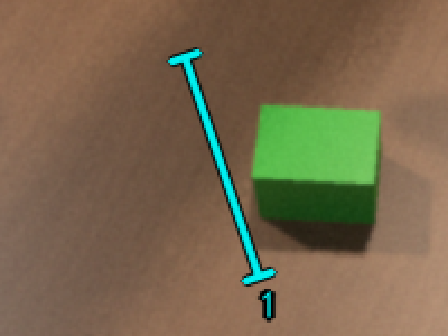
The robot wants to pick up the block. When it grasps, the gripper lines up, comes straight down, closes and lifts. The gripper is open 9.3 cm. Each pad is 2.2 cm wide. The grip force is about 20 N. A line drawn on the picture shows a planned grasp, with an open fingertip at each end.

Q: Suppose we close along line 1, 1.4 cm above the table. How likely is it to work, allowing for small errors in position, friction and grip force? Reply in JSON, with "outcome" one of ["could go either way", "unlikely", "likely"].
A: {"outcome": "unlikely"}
